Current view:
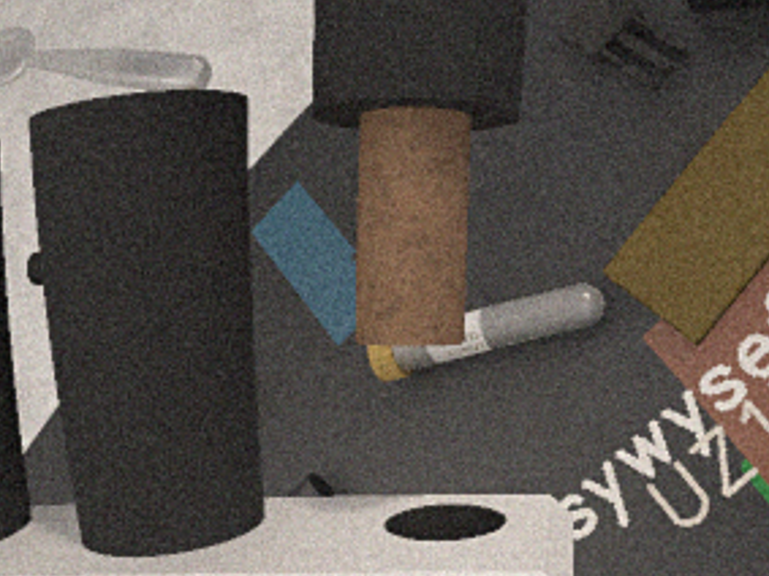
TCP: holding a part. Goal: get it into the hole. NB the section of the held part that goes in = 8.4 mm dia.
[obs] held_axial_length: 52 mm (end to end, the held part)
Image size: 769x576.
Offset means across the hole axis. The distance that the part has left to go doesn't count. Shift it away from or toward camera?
Toward
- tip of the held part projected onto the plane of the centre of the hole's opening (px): [417, 517]
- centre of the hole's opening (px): [445, 521]
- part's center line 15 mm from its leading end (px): [414, 151]

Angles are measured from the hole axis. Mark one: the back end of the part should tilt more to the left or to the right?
left
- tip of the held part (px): [409, 343]

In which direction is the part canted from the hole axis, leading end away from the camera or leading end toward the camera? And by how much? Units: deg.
toward, 4°

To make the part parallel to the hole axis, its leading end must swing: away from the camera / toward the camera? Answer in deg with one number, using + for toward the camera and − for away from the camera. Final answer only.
-4
